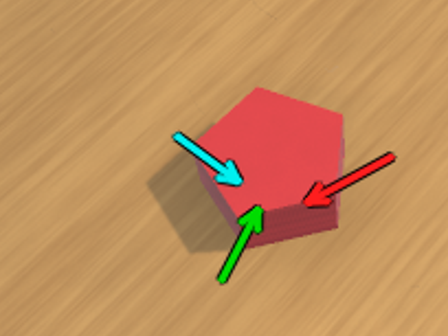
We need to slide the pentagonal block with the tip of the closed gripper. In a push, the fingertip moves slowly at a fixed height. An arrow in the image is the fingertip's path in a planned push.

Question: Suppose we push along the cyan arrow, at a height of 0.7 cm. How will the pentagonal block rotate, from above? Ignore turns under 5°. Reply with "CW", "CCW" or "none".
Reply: CCW
